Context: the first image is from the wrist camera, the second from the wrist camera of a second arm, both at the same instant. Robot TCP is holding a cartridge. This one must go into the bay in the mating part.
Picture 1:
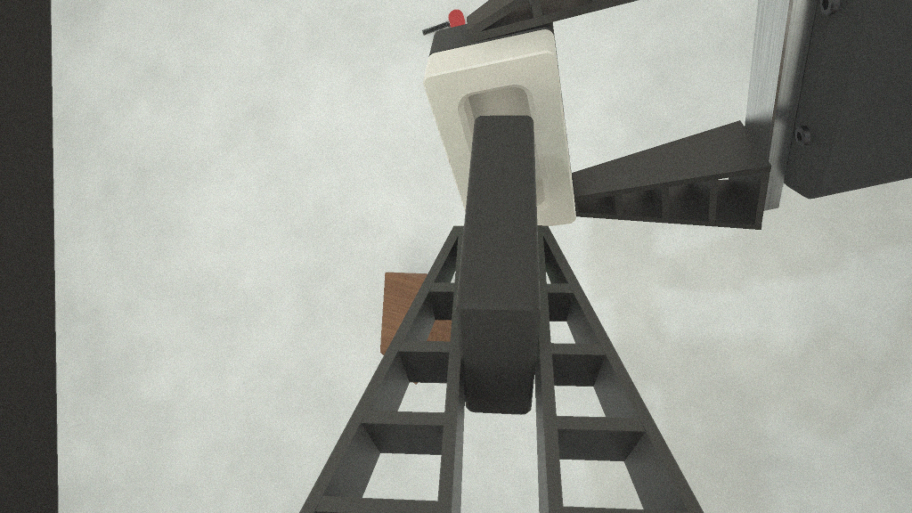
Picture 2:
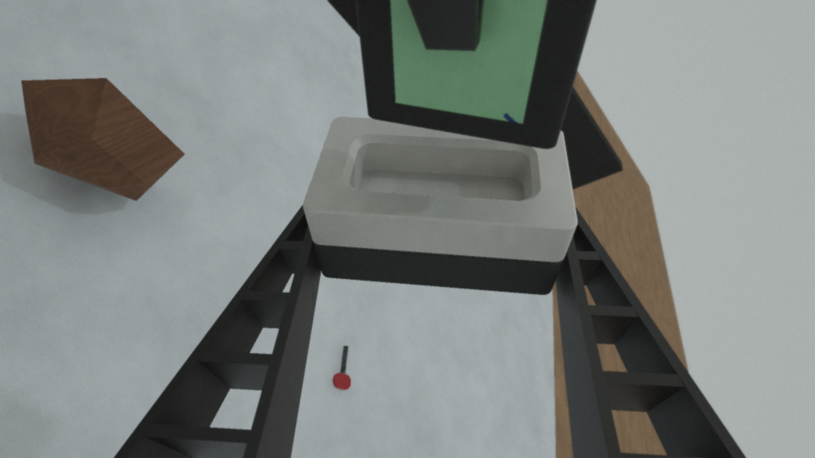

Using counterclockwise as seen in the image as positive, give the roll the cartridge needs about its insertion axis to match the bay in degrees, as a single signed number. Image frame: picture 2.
11.1
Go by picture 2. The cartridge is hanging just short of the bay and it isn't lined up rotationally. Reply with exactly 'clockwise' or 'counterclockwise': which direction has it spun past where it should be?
clockwise
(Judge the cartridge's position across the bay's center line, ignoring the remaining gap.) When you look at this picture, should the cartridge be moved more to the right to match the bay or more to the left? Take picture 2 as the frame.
left
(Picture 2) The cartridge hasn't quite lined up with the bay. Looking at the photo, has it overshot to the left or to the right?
It has overshot to the right.
